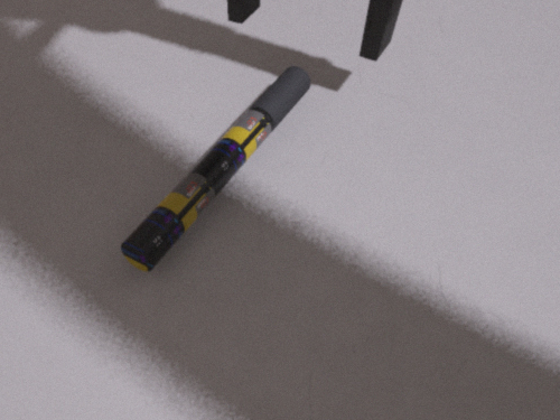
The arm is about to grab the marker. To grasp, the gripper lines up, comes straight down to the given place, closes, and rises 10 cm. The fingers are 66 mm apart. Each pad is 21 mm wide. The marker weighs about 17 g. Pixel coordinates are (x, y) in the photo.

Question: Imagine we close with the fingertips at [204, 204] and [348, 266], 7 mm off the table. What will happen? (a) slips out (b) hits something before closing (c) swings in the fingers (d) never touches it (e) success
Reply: b
